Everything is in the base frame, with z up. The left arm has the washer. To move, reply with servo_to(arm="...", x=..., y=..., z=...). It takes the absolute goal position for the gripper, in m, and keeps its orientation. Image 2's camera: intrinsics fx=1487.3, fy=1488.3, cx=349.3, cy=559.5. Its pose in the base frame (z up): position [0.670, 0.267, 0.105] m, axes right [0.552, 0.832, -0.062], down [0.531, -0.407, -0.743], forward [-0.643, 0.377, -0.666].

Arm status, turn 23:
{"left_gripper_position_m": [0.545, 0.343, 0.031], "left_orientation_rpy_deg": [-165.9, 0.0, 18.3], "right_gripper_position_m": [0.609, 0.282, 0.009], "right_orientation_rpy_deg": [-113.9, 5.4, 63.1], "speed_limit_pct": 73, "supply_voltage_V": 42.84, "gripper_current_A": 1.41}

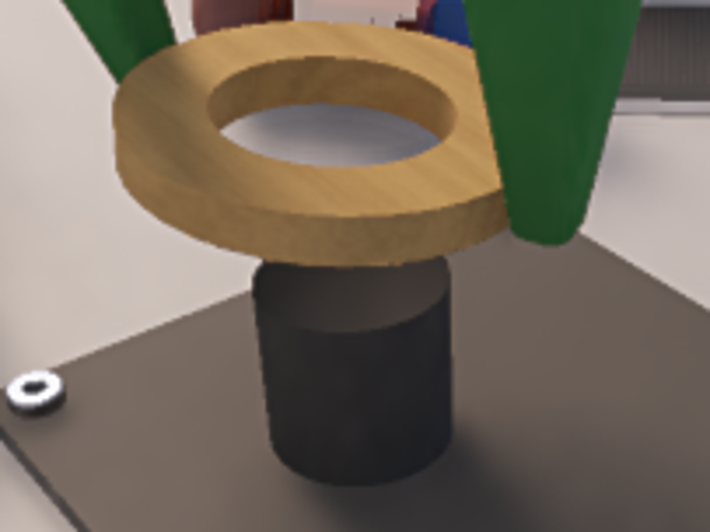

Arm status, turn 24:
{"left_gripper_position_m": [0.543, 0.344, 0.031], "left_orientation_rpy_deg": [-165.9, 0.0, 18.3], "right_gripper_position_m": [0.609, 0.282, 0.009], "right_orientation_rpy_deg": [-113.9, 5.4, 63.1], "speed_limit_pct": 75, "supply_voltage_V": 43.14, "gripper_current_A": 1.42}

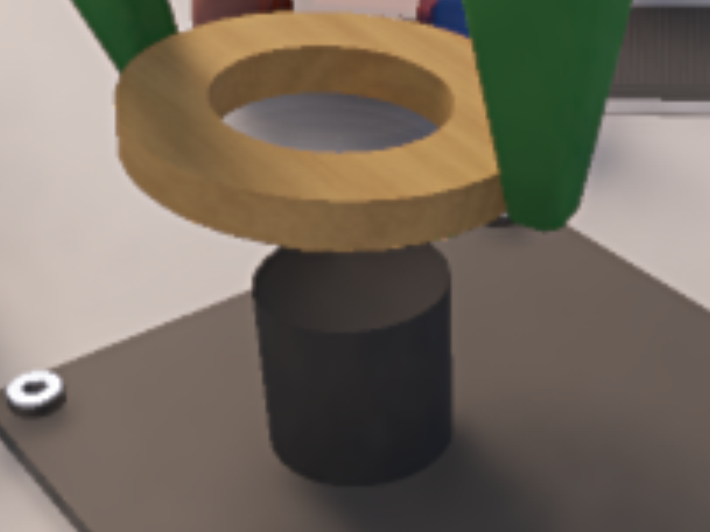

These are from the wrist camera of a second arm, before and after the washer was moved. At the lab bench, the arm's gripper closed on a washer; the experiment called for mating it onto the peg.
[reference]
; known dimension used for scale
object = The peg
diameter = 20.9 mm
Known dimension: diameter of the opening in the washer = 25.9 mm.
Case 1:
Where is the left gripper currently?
[0.543, 0.344, 0.031]
